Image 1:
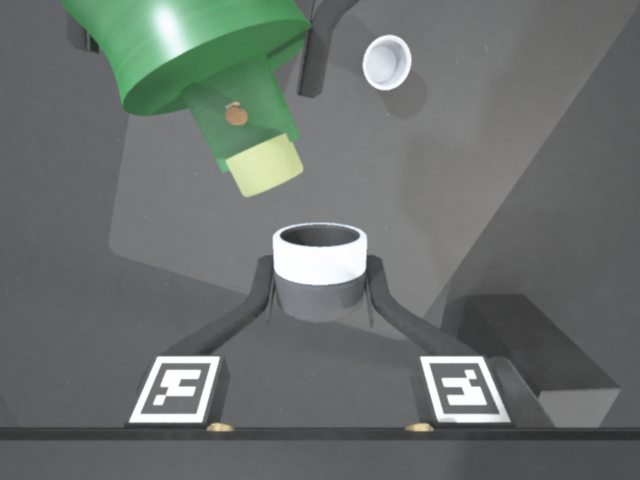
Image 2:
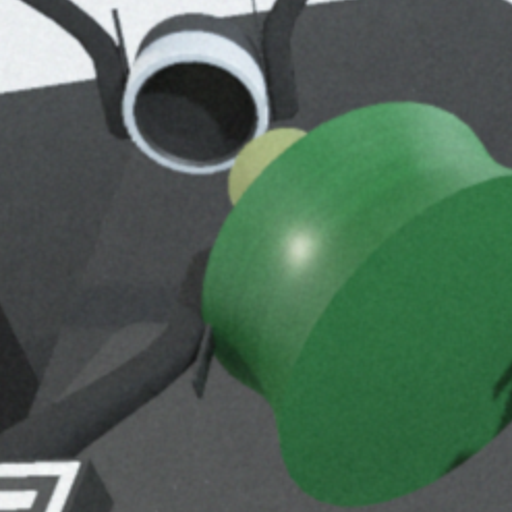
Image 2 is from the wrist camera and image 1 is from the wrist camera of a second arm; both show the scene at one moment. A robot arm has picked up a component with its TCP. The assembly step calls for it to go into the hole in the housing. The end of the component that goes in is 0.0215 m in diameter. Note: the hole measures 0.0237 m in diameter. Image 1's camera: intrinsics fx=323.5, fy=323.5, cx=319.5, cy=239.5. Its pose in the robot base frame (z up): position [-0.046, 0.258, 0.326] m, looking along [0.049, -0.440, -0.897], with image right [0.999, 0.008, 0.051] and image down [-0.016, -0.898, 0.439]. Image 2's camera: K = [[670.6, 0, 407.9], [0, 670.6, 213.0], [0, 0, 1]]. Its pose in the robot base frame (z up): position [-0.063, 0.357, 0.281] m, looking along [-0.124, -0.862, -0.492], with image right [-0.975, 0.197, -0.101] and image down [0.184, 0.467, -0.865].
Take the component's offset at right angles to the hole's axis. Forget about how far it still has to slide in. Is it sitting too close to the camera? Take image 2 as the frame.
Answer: No

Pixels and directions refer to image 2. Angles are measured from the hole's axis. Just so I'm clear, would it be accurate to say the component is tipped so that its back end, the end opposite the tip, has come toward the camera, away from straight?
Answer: Yes

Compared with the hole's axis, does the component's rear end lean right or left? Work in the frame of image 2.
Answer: right

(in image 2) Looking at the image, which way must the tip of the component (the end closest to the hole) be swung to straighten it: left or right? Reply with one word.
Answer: right
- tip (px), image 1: (274,183)
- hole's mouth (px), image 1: (320,234)
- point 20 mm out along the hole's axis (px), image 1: (320,170)
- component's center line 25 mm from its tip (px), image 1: (238,107)
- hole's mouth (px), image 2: (197,116)
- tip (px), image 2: (276,174)
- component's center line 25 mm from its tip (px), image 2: (337,234)
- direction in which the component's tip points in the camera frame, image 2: [-0.58, -0.47, 0.67]
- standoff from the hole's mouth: 15 mm
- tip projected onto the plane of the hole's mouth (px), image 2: (272,138)
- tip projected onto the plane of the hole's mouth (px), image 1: (276,228)
